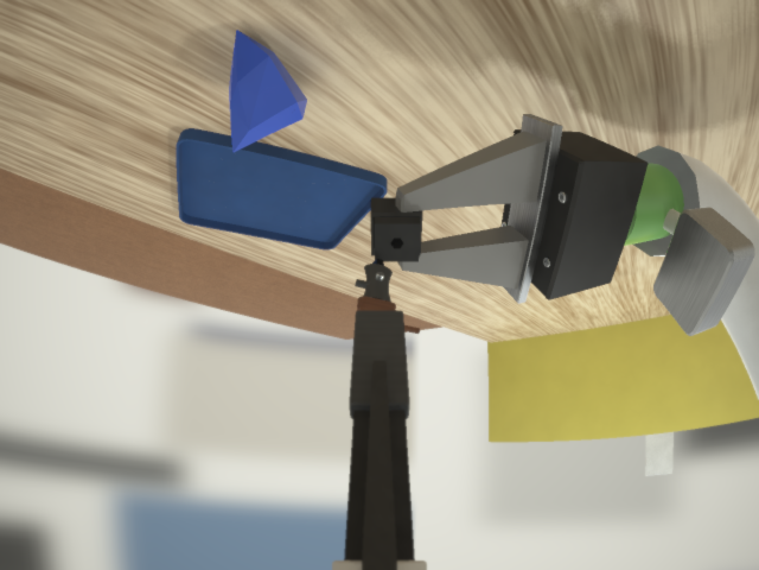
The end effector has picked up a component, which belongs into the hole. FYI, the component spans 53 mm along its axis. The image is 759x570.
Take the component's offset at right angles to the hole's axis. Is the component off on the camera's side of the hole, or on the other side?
the other side

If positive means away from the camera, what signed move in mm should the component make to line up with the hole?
-8.6 mm

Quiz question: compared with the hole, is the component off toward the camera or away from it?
Away from it

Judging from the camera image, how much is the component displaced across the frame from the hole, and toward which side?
7.7 mm toward the left

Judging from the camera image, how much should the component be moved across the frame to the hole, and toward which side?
7.7 mm toward the right

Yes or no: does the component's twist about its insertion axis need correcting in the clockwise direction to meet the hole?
No
